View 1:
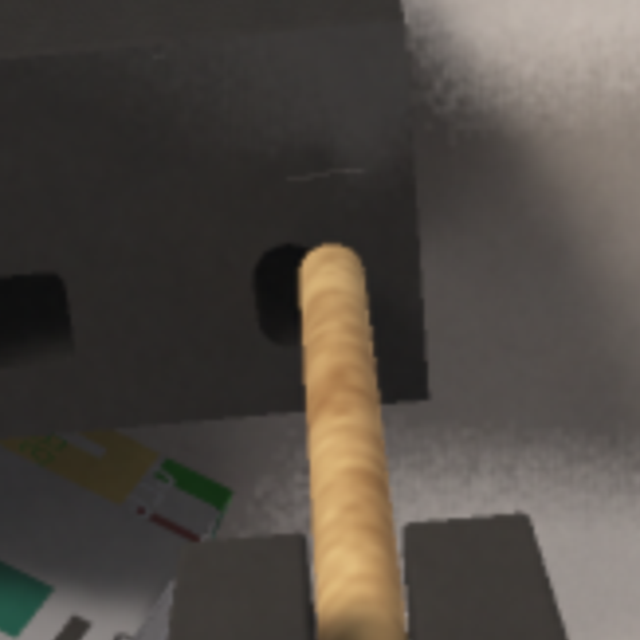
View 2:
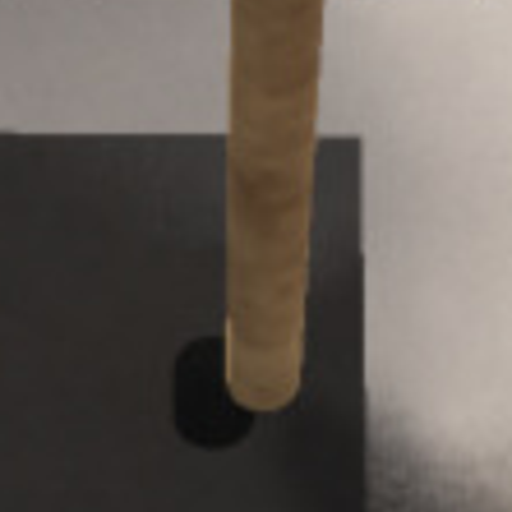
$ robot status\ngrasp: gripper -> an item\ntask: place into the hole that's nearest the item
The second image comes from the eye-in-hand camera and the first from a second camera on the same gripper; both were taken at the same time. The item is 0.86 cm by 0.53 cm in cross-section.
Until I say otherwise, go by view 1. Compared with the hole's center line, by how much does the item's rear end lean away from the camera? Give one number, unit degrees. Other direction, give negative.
0

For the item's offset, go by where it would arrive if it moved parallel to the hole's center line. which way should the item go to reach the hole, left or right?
left

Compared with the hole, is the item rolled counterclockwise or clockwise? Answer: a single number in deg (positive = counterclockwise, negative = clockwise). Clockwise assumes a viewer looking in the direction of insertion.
0

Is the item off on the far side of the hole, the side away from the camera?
No

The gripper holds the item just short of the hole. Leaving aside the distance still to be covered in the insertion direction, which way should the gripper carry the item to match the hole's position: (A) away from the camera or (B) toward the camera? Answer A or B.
A
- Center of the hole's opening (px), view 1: (291, 296)
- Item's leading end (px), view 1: (333, 292)
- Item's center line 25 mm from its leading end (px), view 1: (343, 416)
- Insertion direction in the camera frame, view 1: [-0.01, -0.52, 0.86]
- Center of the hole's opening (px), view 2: (213, 392)
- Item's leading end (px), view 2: (263, 360)
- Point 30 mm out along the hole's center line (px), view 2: (213, 186)
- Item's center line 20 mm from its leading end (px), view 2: (268, 225)
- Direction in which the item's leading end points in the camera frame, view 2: [0.03, 0.50, 0.87]
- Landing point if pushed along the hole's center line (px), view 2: (262, 378)
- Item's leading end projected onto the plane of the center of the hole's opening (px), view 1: (332, 279)

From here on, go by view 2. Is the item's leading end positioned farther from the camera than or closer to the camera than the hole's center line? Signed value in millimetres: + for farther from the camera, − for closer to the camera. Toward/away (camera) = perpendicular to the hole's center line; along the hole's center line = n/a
1.2
